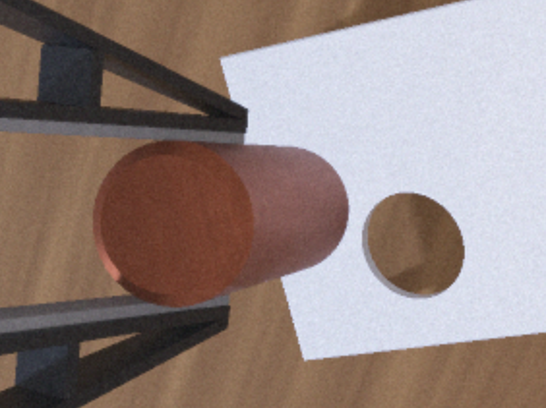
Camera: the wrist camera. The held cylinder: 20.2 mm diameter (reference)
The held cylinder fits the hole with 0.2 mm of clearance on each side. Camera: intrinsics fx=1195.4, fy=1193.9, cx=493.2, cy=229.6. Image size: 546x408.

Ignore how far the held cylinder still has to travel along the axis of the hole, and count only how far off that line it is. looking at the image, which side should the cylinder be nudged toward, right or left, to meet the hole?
right
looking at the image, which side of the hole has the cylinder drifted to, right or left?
left
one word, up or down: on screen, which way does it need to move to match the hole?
down
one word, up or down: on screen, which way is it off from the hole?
up
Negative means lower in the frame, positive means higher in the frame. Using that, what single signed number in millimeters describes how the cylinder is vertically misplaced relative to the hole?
+13.7 mm
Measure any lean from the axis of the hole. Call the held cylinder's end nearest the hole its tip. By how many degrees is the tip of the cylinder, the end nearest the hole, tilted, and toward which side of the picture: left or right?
11.9° to the left
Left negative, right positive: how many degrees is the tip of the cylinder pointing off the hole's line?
-11.9°
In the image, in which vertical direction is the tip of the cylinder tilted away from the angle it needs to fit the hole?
Down
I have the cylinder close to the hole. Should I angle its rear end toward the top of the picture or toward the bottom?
Bottom
